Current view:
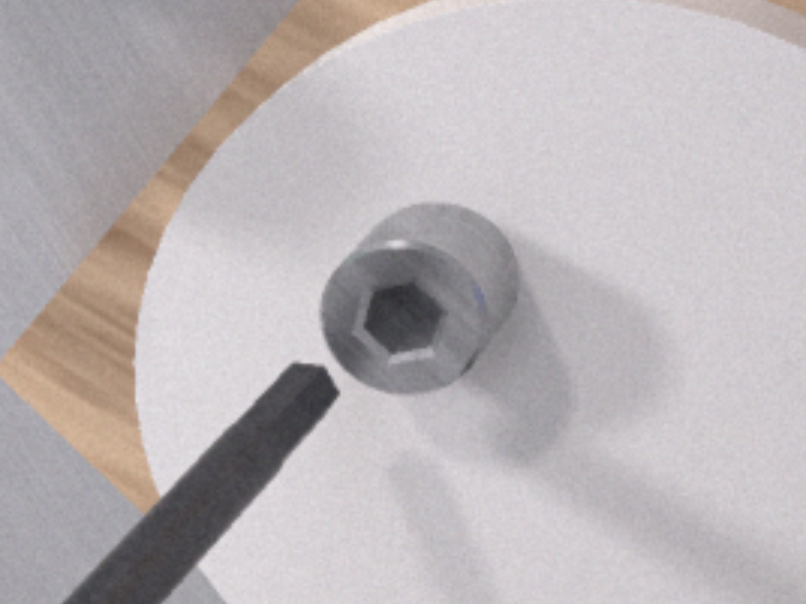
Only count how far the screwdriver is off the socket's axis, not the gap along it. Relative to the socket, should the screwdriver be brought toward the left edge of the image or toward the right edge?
It should be brought toward the right edge.
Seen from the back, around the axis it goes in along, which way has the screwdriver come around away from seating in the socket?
Clockwise
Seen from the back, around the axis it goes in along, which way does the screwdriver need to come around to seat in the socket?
Counterclockwise
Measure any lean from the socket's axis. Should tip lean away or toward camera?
away
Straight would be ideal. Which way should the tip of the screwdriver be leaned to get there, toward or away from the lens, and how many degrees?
Away from the lens, 2°
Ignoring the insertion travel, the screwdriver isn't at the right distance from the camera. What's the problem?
It's too far from the camera.
